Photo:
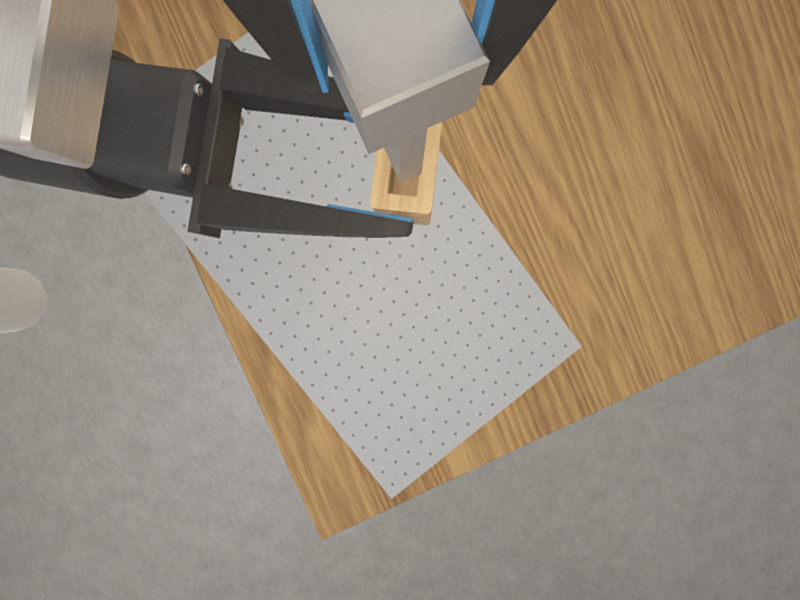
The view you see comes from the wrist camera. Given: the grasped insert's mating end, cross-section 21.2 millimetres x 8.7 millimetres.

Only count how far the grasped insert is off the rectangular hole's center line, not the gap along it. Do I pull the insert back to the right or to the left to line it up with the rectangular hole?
right
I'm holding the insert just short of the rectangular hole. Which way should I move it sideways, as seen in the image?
Right.
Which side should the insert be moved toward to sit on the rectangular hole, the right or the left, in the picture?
right
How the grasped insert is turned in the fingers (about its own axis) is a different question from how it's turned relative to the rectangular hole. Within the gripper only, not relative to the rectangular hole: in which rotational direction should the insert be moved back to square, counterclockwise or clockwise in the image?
Clockwise
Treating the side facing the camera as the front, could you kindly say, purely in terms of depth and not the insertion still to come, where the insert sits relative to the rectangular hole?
Behind it
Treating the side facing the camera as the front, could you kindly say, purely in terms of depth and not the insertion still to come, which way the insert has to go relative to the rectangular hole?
Toward the front
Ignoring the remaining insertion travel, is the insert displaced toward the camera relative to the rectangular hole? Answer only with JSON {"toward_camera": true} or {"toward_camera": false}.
{"toward_camera": false}
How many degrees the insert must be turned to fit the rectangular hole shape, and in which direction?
31° clockwise
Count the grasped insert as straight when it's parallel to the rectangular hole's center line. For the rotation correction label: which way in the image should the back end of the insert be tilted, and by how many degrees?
Left, 4°
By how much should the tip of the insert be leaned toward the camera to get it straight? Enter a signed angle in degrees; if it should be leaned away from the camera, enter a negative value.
-4°
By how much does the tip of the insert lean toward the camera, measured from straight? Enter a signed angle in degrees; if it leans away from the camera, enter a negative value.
4°
